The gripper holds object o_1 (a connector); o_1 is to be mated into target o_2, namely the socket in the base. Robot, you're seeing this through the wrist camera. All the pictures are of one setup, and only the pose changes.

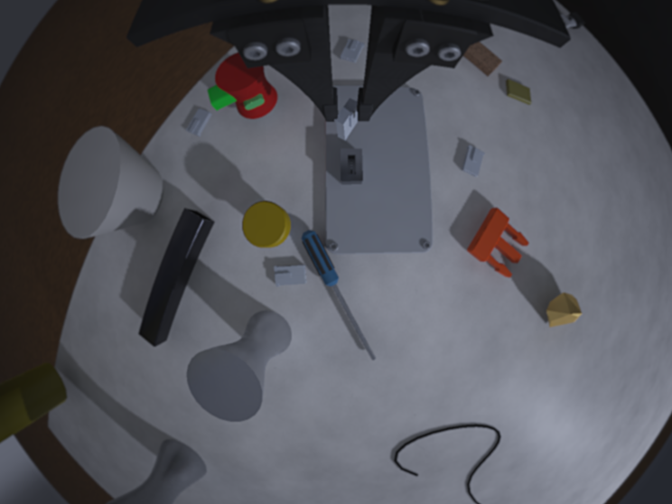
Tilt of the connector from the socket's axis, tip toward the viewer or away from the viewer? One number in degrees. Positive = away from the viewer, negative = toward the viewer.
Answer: -1
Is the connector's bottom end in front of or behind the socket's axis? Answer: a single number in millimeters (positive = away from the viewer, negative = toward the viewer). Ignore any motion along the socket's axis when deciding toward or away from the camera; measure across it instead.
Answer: 9
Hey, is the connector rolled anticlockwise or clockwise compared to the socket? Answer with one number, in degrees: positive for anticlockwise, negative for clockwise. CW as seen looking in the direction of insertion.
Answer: -31
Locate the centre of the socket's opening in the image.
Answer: (351, 164)
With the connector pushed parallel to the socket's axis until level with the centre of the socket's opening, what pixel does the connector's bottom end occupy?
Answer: (346, 151)
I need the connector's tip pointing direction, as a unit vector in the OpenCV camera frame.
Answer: [0.03, 0.00, 1.00]

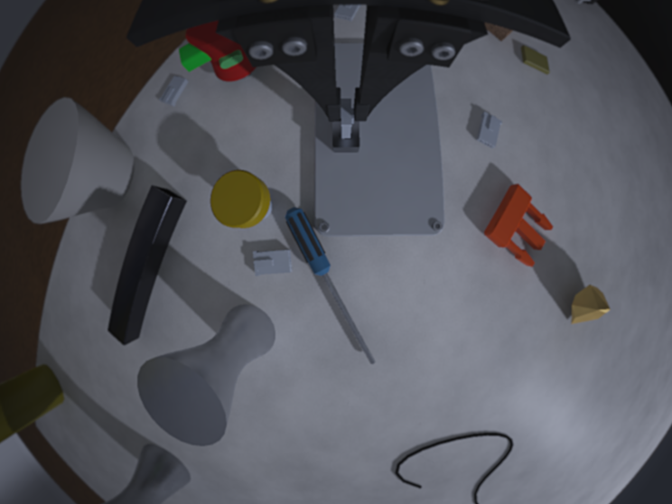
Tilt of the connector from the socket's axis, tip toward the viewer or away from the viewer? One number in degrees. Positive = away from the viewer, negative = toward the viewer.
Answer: 0
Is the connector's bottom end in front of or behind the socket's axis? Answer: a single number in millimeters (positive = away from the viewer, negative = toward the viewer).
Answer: 0
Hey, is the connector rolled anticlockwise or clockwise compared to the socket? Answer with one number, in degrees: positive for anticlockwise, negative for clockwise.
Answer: 0
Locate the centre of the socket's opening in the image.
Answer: (345, 127)
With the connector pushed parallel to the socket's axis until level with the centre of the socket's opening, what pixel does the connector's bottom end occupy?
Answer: (345, 127)
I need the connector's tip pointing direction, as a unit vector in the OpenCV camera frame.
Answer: [-0.01, -0.06, 1.00]

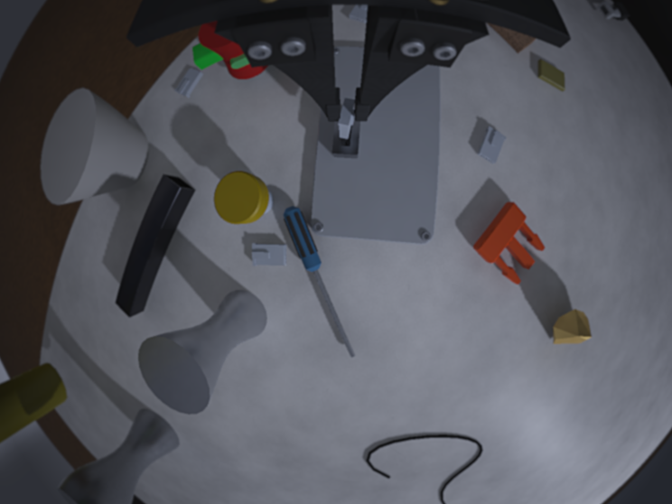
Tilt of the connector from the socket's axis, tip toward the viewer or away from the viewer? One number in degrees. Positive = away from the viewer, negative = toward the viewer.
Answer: -3
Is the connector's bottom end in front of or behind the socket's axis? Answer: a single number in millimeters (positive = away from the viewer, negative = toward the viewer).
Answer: 2
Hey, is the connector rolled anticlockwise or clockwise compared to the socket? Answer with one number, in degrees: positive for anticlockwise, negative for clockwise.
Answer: -8
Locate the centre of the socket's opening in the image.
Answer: (346, 134)
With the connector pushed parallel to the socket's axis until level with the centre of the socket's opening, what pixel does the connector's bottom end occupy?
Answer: (346, 131)
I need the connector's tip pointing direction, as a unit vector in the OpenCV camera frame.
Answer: [-0.01, -0.06, 1.00]

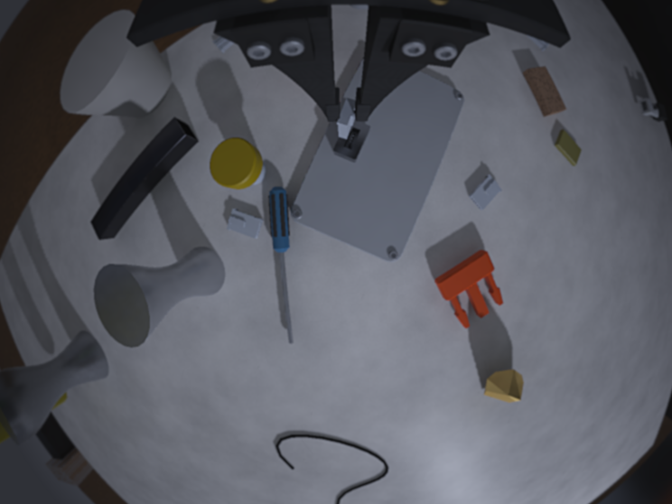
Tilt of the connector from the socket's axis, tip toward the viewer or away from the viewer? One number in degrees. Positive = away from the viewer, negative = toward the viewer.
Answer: -4
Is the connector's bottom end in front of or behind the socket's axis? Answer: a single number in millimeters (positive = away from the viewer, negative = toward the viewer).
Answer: 2
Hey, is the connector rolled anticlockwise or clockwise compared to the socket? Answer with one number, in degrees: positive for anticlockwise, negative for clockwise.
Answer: 5
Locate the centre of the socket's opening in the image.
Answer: (352, 138)
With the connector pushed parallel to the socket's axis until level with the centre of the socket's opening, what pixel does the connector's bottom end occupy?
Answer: (346, 134)
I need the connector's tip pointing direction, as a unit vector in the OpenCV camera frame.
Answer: [-0.01, -0.06, 1.00]

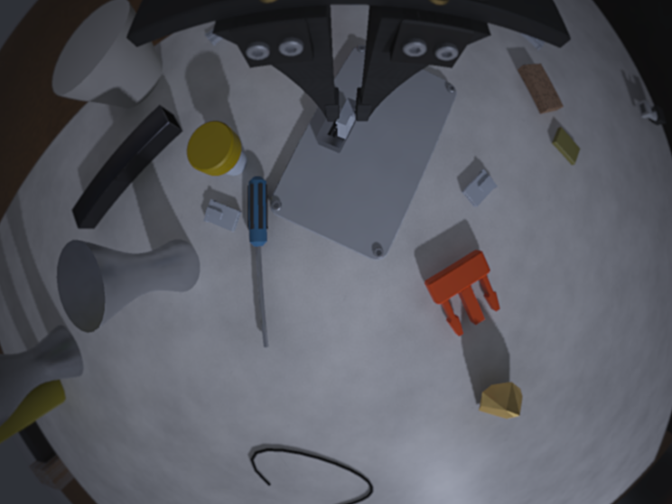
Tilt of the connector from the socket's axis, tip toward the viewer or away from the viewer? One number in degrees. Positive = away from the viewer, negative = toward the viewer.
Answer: 0
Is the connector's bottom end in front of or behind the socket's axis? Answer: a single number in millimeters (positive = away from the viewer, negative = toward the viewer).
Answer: -2
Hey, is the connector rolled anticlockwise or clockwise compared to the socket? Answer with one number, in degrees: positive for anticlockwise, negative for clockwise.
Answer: 2
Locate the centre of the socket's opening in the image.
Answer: (336, 126)
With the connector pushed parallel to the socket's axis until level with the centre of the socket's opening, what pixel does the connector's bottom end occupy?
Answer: (346, 129)
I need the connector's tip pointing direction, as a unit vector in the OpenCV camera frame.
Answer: [-0.01, -0.06, 1.00]

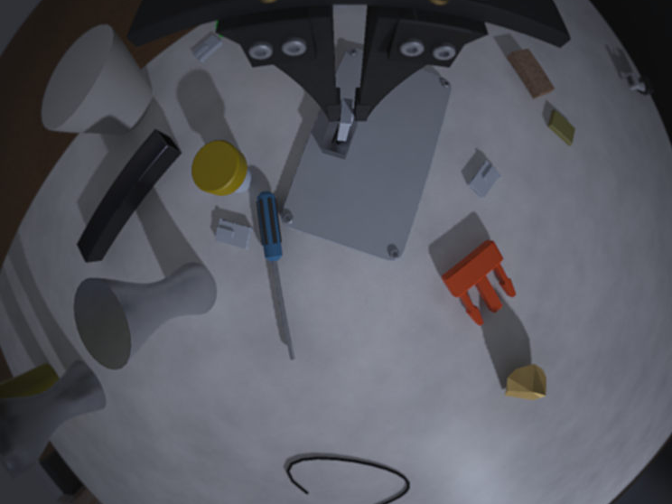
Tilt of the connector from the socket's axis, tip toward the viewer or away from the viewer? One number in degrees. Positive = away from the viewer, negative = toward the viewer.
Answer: -5
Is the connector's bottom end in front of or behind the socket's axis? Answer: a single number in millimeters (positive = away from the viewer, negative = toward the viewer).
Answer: 0
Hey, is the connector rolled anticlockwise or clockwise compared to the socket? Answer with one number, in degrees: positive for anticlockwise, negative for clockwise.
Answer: 15
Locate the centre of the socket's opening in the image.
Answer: (339, 133)
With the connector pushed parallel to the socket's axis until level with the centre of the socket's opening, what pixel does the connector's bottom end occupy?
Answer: (342, 132)
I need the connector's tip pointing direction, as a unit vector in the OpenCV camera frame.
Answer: [-0.11, 0.02, 0.99]

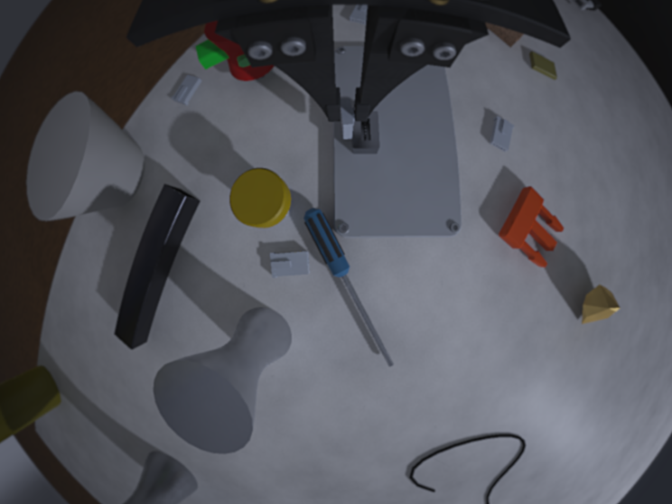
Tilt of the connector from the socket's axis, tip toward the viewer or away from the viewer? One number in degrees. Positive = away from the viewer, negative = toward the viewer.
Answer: 0
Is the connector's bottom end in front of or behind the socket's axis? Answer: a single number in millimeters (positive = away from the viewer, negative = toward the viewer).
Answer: -1
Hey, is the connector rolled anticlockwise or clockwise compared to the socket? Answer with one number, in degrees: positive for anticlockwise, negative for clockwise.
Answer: 6
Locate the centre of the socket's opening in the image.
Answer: (365, 129)
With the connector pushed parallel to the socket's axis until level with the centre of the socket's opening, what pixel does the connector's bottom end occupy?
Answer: (346, 128)
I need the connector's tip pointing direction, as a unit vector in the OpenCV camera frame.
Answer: [0.00, -0.04, 1.00]

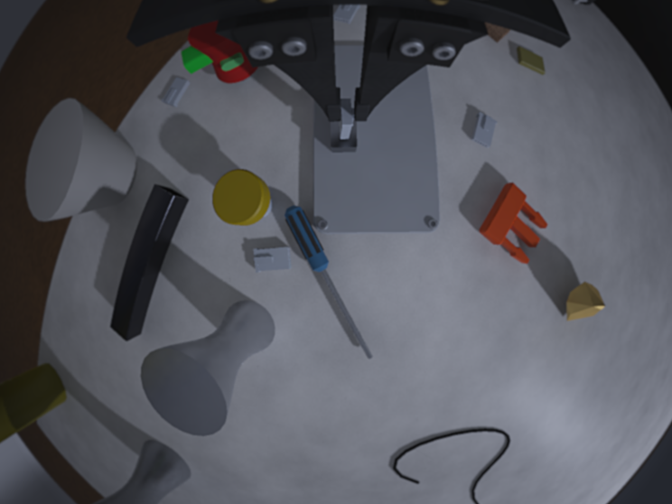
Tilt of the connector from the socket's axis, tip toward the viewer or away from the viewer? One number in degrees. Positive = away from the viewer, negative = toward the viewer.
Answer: -1
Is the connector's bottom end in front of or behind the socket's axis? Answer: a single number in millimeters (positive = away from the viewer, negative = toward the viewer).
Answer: -2
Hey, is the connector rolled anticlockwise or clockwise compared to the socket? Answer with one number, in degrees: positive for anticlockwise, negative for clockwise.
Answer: 3
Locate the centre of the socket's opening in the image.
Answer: (343, 128)
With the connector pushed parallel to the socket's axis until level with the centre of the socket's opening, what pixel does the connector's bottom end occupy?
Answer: (343, 131)
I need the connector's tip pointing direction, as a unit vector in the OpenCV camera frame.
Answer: [-0.07, -0.04, 1.00]
